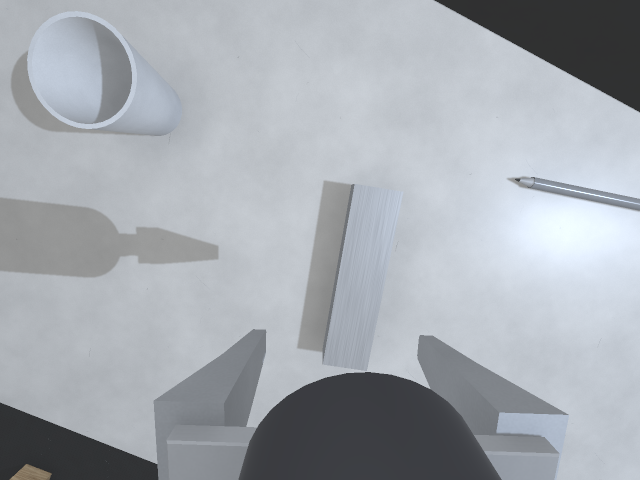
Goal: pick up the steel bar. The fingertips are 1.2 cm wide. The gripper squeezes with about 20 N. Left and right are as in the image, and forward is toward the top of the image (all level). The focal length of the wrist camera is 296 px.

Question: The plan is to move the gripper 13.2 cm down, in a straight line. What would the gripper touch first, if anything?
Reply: The steel bar
